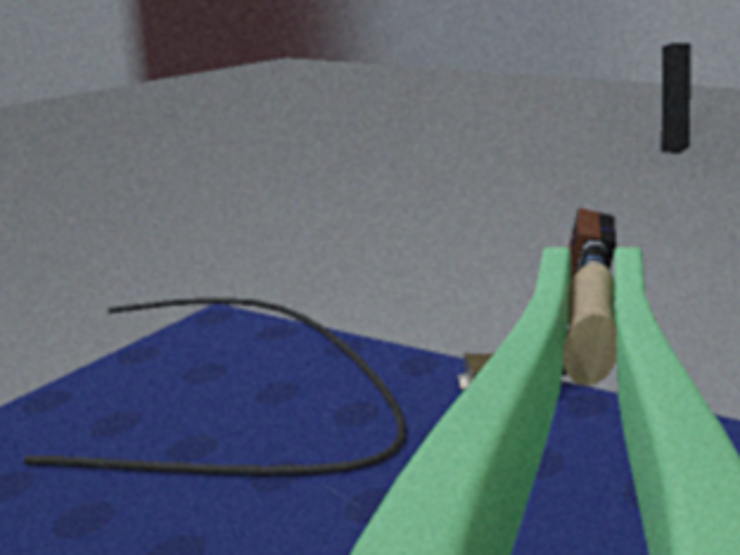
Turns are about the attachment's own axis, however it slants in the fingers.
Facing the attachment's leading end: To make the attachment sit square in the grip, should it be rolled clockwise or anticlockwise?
Clockwise
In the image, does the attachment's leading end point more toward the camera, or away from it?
Away
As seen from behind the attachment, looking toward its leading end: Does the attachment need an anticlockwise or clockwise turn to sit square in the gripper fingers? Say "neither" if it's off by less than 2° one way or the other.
Anticlockwise
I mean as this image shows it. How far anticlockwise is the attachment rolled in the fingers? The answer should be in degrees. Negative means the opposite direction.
-14
